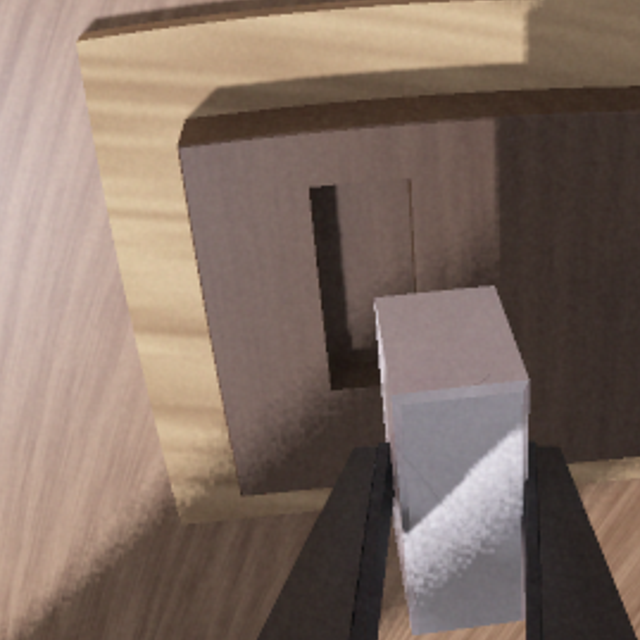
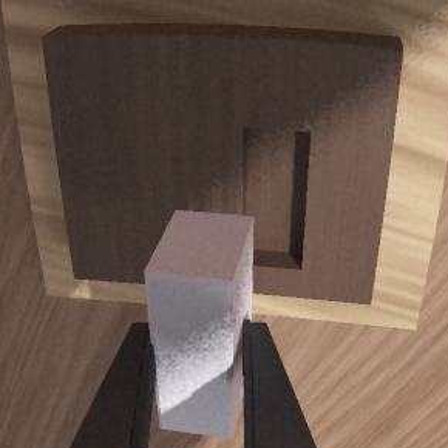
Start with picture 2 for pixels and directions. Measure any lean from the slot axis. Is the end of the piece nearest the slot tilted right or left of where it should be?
right
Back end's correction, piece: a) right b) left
a
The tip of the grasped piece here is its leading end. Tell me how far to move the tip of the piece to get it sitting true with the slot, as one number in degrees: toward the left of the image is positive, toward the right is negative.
2°
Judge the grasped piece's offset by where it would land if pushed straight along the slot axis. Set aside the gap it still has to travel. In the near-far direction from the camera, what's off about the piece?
It's too far from the camera.
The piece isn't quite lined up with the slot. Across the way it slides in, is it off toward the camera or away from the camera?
away
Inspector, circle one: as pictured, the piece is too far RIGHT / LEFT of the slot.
Left
